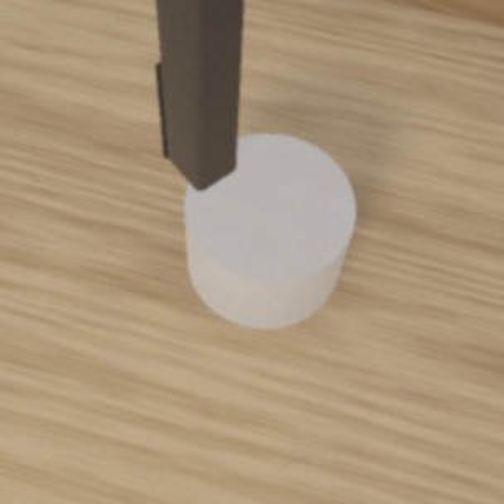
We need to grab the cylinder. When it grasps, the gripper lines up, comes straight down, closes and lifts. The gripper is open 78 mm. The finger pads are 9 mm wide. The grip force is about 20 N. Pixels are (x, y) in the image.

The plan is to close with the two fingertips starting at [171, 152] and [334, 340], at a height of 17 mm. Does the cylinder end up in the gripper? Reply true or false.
true
